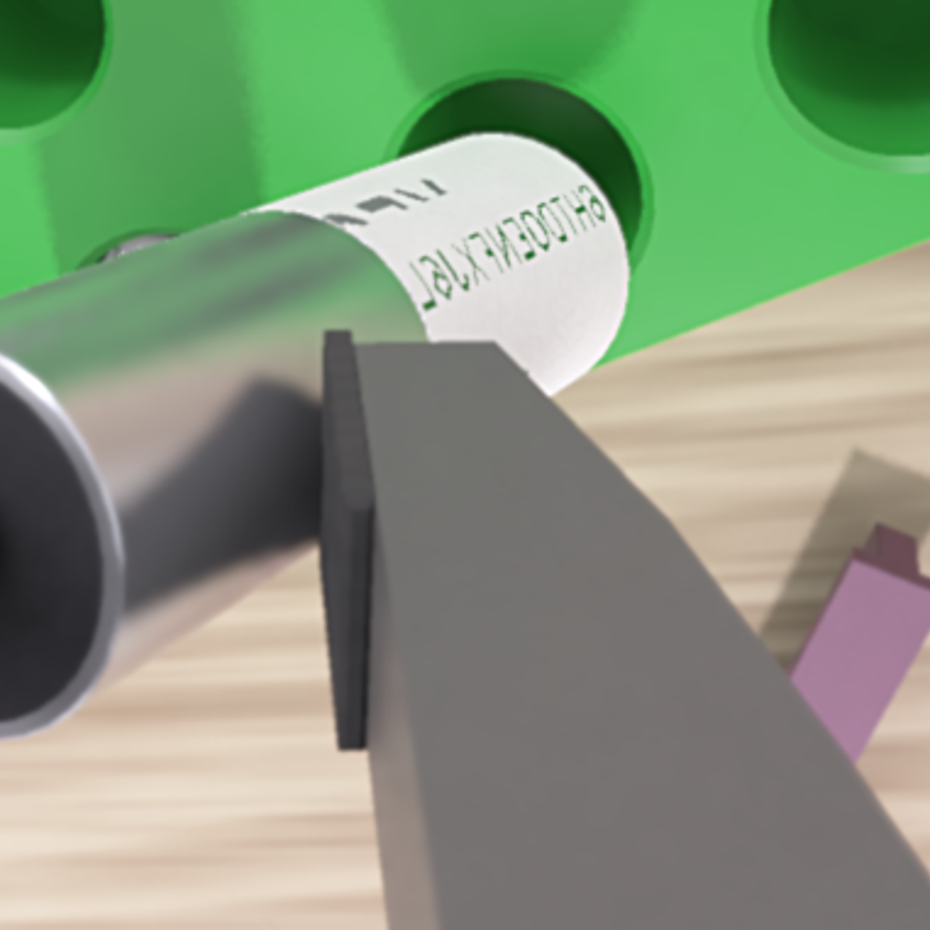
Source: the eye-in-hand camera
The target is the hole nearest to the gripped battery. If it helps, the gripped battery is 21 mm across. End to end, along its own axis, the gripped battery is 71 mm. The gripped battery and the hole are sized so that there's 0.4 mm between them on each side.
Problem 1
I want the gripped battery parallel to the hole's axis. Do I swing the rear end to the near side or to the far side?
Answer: Far side
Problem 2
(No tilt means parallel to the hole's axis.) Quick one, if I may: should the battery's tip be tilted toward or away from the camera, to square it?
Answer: Toward
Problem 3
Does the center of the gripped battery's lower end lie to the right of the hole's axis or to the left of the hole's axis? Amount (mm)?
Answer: 0.8 mm right
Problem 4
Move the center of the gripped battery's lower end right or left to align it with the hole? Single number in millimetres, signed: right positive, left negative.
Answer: -0.8
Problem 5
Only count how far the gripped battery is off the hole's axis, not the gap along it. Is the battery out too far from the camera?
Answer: No
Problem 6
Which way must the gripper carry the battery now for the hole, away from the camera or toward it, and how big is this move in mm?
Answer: Away from the camera, 1.5 mm.
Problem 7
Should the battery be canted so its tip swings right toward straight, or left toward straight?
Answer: Left
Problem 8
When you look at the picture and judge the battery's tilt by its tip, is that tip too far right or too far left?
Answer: The tip is too far right.
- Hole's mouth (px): (513, 202)
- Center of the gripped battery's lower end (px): (501, 265)
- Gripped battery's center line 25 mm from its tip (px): (356, 336)
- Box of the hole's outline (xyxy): [389, 81, 641, 317]
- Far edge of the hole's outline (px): (475, 309)
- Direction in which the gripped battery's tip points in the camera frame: [0.52, -0.17, 0.84]
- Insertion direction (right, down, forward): [0.27, -0.35, 0.90]
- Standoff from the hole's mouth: 17.2 mm
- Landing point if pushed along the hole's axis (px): (527, 189)
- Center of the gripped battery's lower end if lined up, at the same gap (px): (485, 278)
